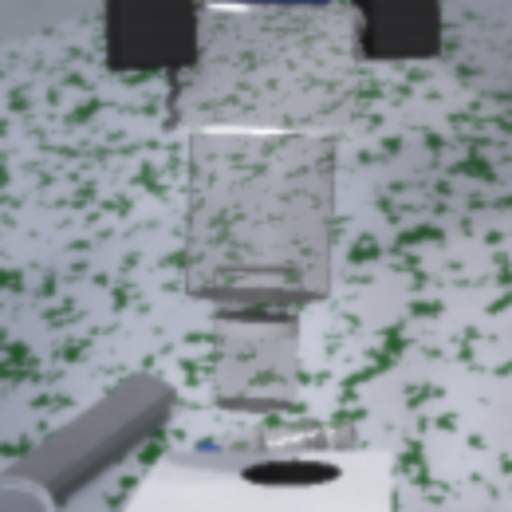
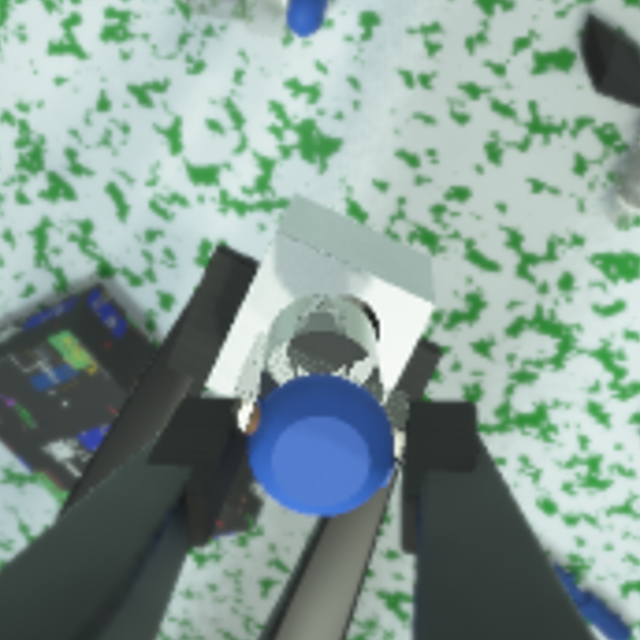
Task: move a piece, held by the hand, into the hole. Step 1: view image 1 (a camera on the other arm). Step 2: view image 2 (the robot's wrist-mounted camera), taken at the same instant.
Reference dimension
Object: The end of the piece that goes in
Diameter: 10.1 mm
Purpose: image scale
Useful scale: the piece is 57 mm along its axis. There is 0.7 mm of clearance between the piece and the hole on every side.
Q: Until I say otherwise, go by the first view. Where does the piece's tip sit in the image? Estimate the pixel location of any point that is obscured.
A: (253, 404)
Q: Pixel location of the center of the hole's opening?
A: (291, 472)
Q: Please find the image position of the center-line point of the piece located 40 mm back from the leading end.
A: (266, 62)
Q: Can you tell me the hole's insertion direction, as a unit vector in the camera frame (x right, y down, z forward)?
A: [0.00, 0.95, 0.32]
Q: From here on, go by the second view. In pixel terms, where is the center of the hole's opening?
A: (343, 330)
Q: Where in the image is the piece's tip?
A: (321, 323)
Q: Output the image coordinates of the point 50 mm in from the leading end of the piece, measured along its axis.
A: (320, 440)
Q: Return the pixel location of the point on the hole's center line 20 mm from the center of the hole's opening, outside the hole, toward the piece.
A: (338, 368)
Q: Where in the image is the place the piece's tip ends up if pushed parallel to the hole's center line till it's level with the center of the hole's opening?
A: (324, 310)
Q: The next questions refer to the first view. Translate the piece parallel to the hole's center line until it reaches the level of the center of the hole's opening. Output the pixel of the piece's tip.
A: (255, 469)
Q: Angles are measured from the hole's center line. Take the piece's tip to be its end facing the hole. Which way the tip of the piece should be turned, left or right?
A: It should be turned to the right.
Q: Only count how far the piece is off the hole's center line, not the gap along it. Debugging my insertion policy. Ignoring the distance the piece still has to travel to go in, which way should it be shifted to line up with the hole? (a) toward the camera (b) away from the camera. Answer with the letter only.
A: a
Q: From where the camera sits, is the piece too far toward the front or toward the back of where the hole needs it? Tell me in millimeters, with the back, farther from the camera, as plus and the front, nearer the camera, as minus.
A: +2 mm
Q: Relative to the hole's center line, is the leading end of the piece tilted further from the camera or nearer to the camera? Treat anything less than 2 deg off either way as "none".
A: none
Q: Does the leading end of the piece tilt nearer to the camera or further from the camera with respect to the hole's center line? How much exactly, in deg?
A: nearer, 1.1 deg
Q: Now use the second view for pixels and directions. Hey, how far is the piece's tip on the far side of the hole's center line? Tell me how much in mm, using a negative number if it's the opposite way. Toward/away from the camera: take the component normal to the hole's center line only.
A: -3
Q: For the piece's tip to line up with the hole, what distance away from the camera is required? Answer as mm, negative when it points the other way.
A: 3
